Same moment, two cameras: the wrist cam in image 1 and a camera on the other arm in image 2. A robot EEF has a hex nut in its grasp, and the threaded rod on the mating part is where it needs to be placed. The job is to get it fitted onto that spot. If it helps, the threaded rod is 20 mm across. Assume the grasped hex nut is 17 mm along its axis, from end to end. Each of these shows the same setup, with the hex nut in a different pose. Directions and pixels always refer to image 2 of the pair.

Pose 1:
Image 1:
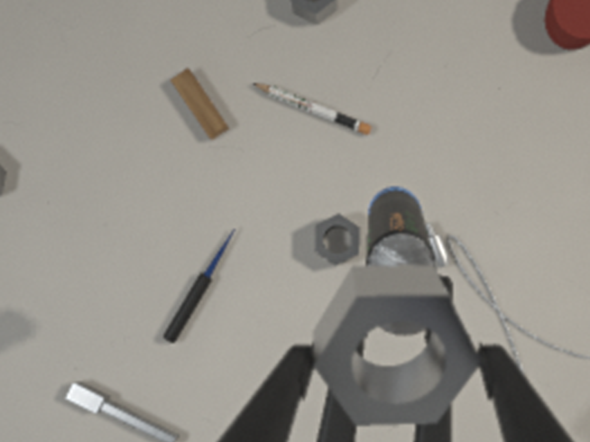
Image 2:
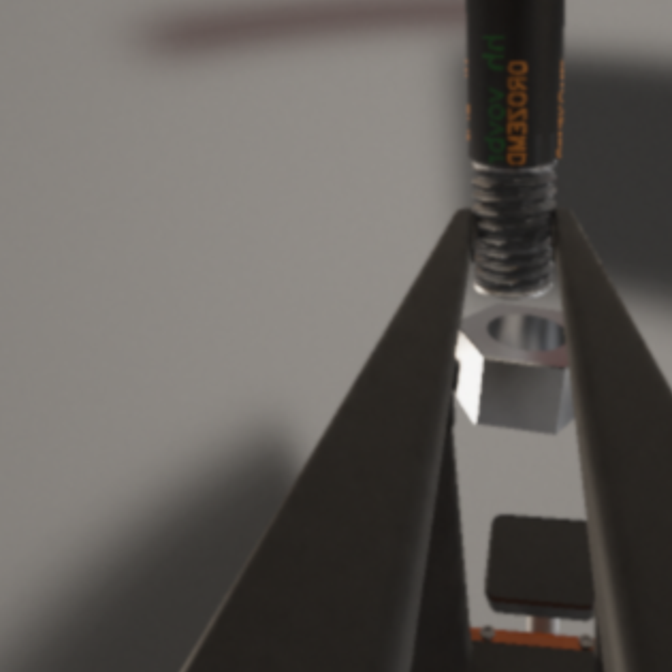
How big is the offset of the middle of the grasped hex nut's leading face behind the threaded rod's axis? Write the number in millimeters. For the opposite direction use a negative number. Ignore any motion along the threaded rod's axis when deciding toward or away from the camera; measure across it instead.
-2.7

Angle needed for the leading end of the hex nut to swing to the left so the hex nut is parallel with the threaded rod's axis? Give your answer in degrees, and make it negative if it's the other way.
+6

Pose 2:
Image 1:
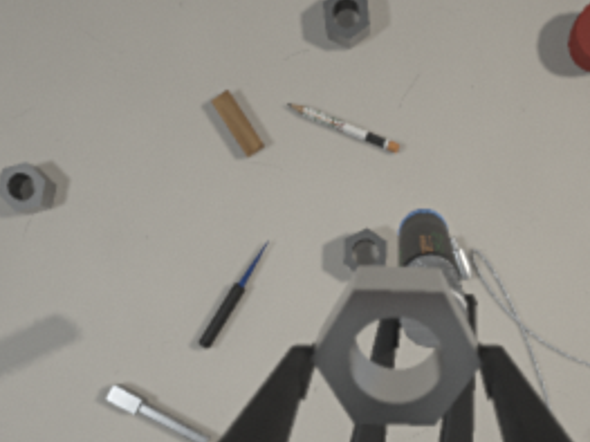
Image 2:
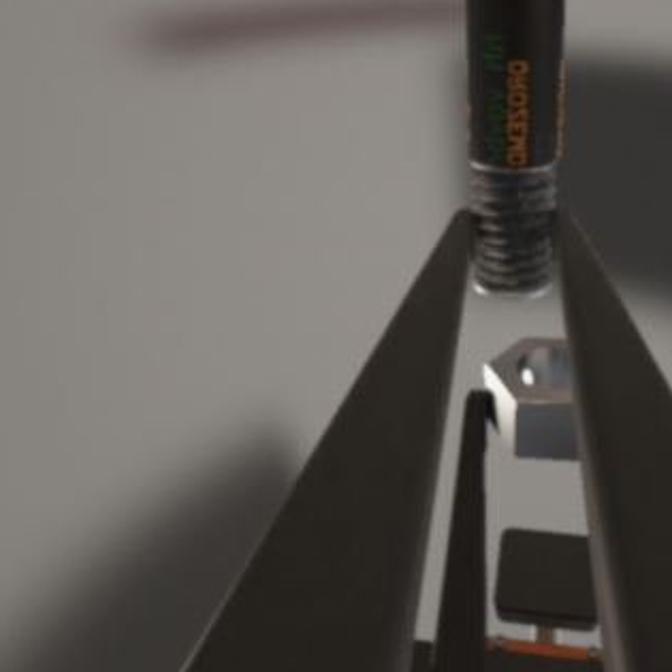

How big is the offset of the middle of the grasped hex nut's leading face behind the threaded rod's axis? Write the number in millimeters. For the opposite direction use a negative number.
+6.4

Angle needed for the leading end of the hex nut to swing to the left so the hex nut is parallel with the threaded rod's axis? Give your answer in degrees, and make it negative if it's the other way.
0

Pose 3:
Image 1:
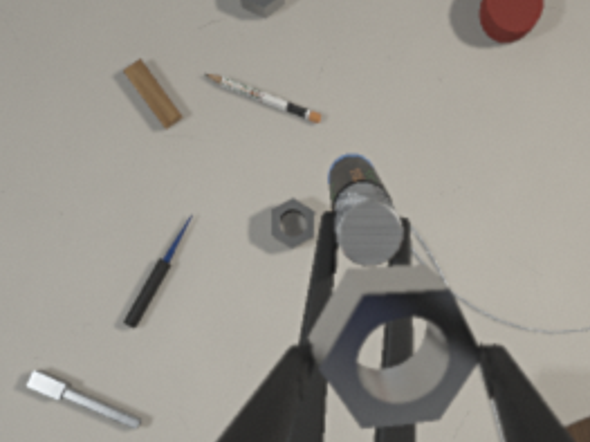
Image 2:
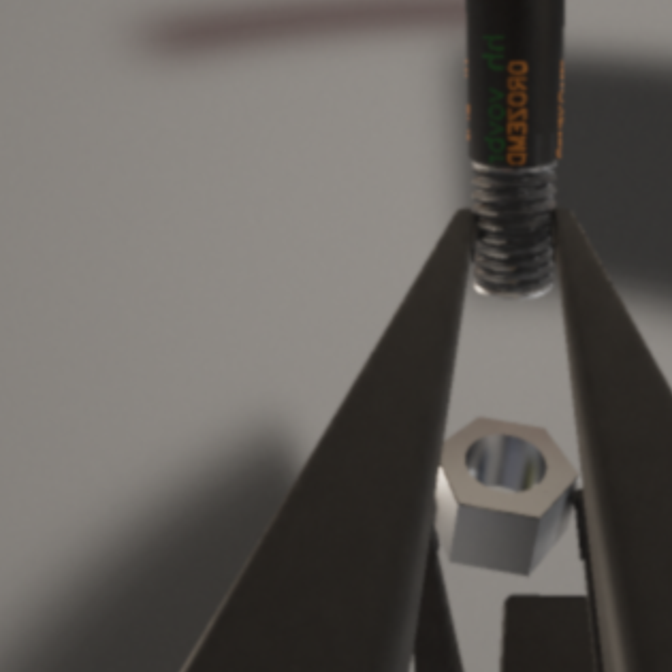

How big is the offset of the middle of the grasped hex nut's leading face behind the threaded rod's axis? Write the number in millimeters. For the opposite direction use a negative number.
-12.7

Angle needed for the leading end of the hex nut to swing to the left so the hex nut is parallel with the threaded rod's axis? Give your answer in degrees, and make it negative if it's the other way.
+8

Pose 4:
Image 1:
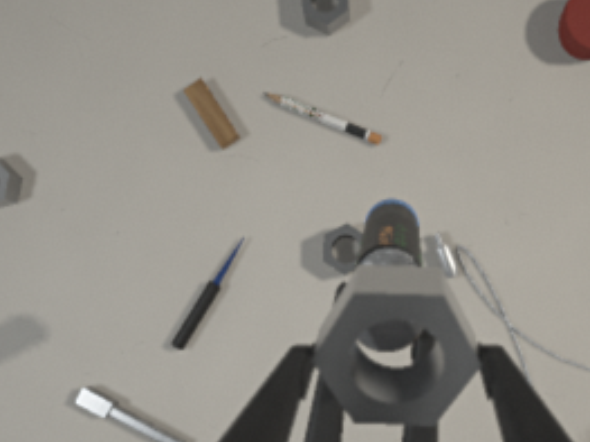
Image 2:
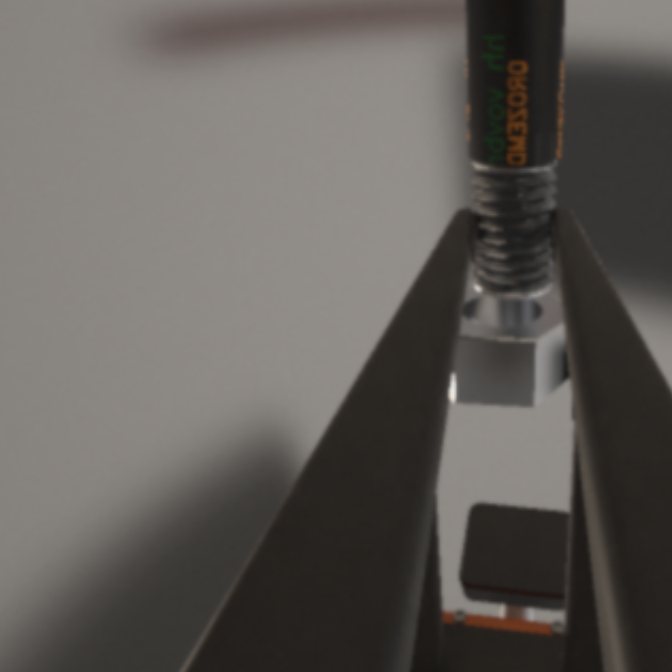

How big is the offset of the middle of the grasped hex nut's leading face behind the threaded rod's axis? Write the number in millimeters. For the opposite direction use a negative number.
+0.4

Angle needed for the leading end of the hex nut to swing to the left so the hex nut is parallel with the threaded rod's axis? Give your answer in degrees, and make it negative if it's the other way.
0

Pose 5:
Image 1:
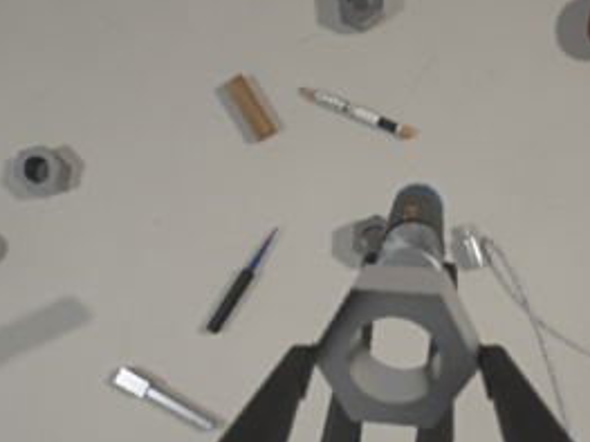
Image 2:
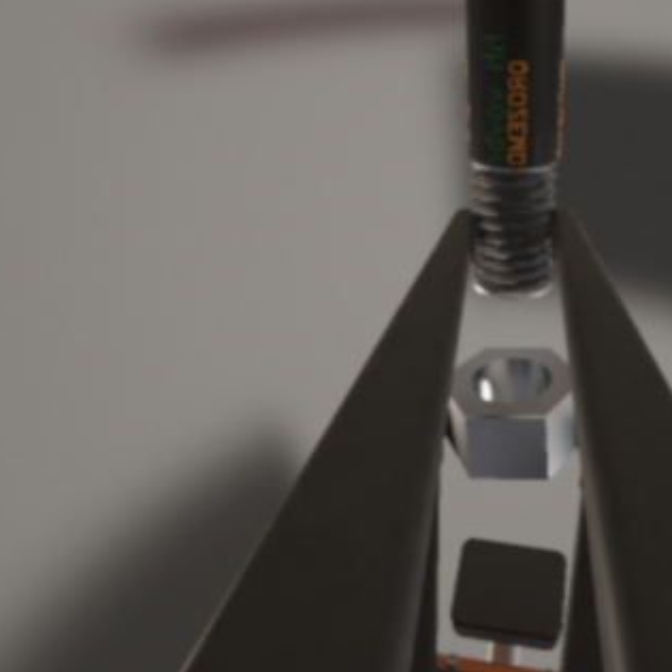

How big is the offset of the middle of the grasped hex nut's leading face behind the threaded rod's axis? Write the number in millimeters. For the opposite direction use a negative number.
-3.8

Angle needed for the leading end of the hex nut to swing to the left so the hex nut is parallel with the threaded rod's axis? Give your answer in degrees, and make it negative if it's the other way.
-4

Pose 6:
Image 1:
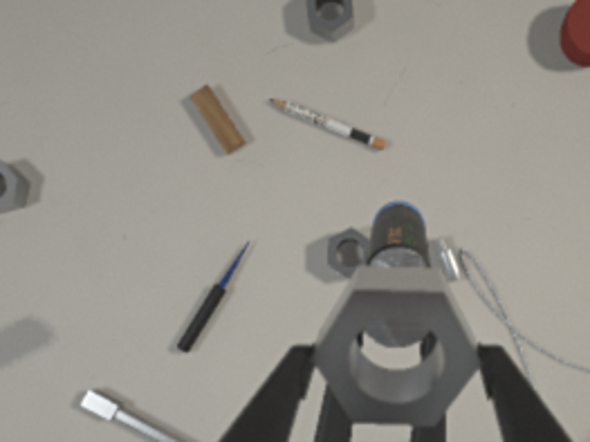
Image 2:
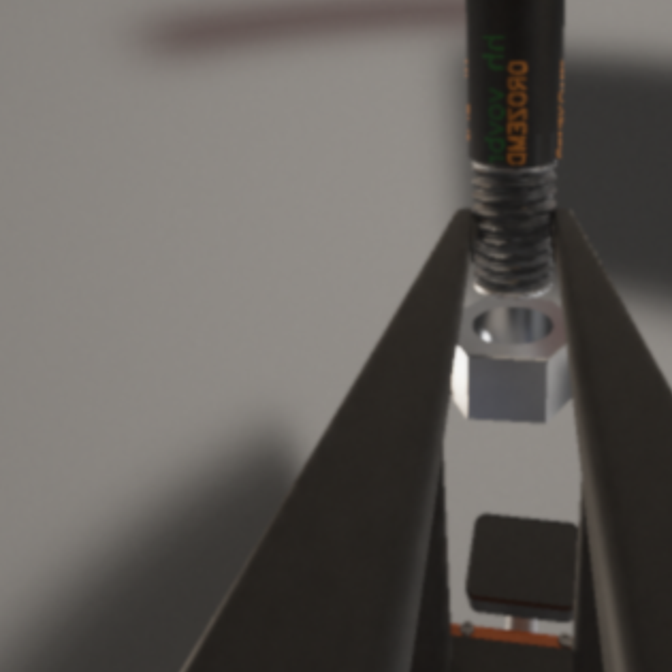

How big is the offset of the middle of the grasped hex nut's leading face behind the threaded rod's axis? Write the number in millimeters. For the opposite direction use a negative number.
0.0

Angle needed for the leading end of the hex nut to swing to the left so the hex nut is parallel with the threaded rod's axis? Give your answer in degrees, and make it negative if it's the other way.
0
